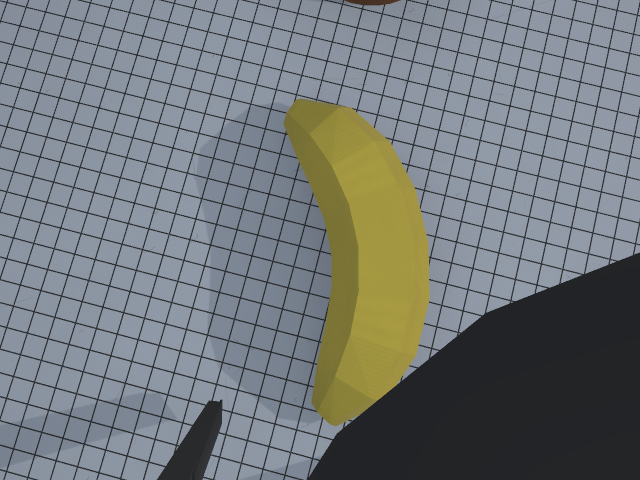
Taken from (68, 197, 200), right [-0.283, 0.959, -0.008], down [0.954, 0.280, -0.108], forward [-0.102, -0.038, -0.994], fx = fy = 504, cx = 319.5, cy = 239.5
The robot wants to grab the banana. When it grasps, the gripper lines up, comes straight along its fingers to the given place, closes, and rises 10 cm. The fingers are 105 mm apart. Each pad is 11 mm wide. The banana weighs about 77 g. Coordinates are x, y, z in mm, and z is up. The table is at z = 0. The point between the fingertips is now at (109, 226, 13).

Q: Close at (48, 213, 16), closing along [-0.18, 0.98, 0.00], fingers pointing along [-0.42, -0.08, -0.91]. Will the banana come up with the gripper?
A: Yes
